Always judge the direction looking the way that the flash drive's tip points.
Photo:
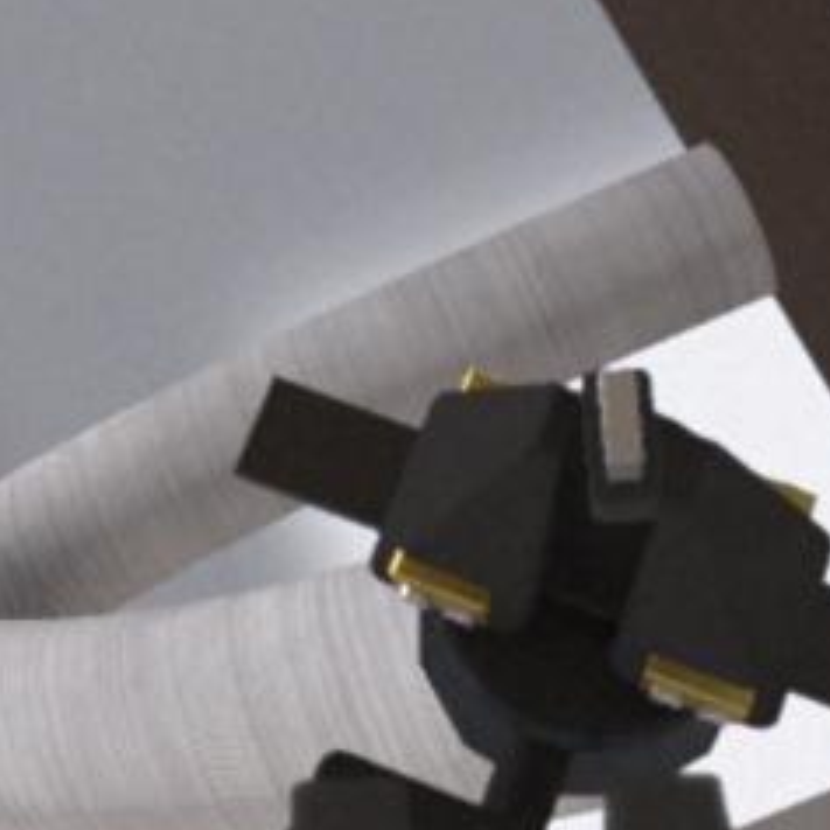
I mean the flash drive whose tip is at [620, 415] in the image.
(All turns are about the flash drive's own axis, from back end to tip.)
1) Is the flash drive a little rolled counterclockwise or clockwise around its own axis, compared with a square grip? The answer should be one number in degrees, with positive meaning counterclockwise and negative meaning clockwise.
-24

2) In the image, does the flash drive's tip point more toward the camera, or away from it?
toward

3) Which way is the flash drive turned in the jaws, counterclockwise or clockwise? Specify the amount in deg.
clockwise, 24 degrees
